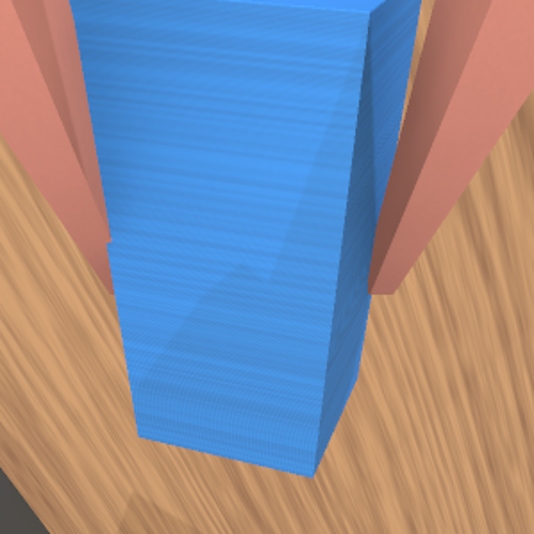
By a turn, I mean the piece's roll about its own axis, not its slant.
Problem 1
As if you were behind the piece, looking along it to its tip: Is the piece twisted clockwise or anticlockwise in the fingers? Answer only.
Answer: Clockwise
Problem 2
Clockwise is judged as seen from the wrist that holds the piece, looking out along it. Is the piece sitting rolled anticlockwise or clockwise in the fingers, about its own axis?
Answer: Clockwise
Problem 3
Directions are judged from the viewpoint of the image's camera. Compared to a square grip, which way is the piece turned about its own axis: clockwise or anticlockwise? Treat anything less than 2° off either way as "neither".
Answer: Clockwise
